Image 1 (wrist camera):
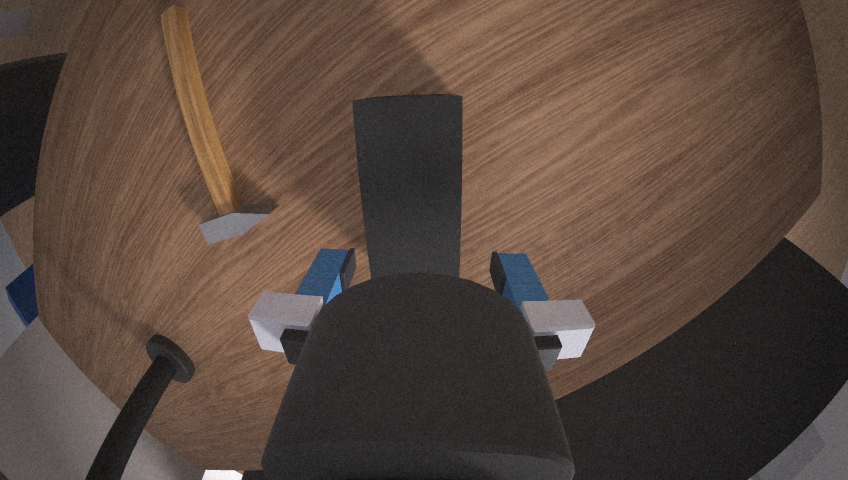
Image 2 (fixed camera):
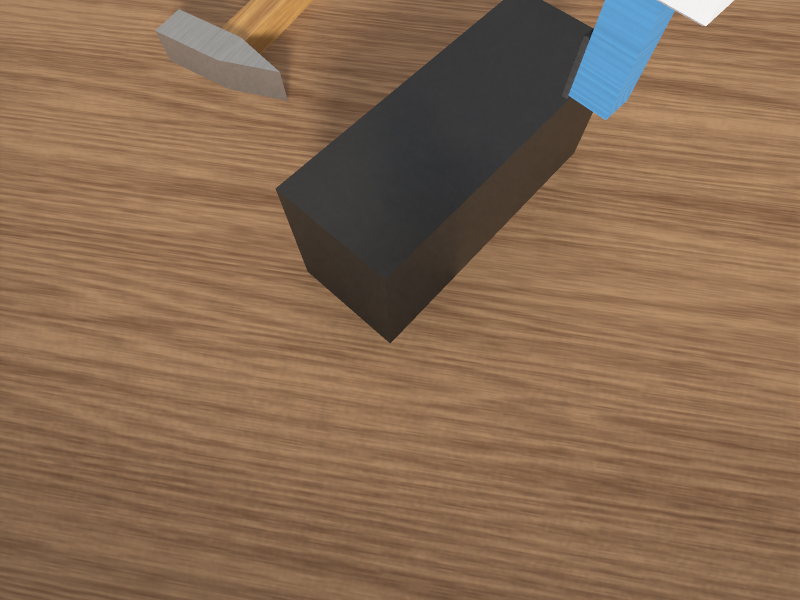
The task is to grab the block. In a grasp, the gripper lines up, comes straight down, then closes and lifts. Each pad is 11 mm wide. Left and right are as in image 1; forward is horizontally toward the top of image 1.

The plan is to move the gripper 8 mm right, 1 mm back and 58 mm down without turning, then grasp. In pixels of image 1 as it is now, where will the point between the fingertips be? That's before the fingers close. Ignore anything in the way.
[436, 212]

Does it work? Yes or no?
No
